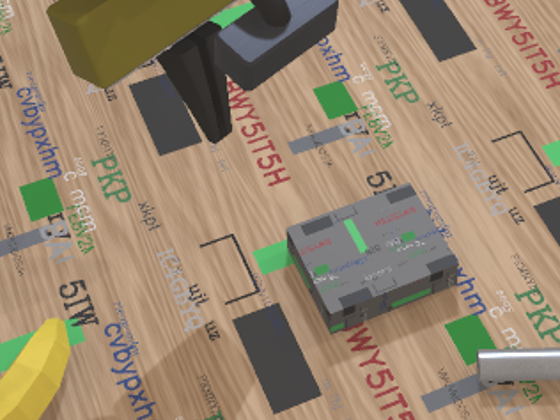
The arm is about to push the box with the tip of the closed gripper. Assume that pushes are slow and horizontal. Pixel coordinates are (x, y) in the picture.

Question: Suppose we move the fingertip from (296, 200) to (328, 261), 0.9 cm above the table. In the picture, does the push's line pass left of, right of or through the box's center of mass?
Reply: Left of it

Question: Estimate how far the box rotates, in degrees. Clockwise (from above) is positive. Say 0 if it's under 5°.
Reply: -24
